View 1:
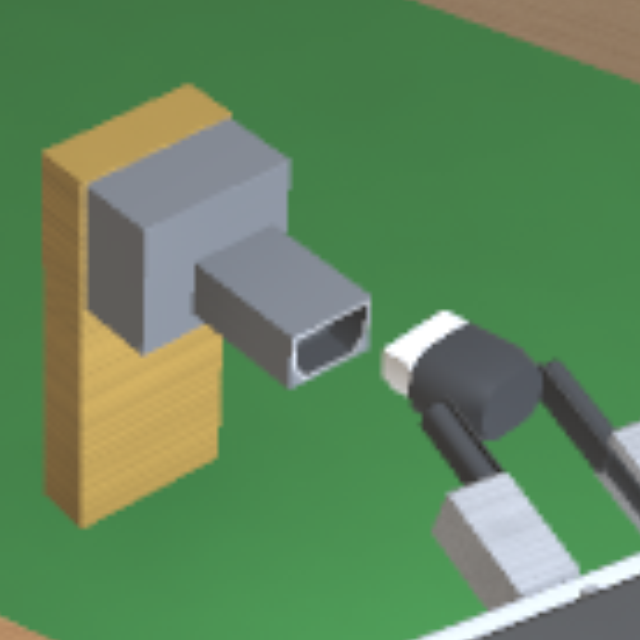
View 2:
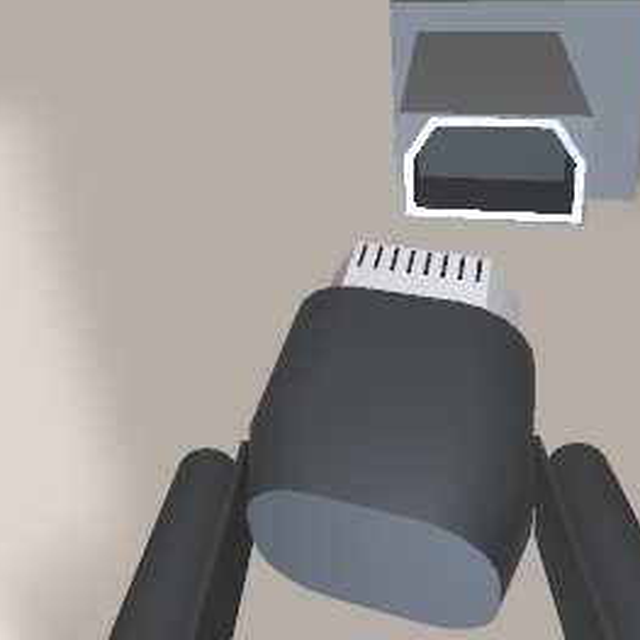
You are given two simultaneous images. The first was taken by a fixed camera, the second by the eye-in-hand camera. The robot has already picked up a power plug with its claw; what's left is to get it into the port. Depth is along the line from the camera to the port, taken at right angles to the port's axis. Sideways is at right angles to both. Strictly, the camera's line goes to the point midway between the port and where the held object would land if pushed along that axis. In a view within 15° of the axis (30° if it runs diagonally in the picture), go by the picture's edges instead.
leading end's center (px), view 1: (412, 351)
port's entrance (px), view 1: (330, 343)
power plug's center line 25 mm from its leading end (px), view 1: (499, 396)
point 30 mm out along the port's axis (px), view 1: (420, 411)
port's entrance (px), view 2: (492, 169)
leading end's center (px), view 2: (424, 290)
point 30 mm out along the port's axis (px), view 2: (504, 330)
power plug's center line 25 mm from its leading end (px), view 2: (378, 513)
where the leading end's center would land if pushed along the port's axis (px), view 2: (432, 203)
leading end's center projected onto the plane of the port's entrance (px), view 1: (358, 311)
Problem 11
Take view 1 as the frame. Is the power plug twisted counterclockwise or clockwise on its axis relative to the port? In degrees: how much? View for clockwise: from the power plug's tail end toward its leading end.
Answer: 0°
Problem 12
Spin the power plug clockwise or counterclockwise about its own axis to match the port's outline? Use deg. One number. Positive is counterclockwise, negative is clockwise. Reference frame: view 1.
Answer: 0
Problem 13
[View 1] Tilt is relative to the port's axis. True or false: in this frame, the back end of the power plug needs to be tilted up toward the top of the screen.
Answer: False
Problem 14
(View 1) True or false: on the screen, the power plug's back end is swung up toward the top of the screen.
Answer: True
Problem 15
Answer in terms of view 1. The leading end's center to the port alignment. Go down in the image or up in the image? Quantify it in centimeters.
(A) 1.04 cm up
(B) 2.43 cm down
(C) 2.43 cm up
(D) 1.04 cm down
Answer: D
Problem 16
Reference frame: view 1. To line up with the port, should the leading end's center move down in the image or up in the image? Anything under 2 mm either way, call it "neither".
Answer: down
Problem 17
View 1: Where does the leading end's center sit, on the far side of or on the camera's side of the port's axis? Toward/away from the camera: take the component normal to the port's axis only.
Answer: far side
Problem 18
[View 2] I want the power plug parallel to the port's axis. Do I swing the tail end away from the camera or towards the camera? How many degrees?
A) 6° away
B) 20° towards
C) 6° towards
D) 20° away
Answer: C
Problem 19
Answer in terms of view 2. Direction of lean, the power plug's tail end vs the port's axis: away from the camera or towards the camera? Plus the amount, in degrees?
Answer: away, 6°
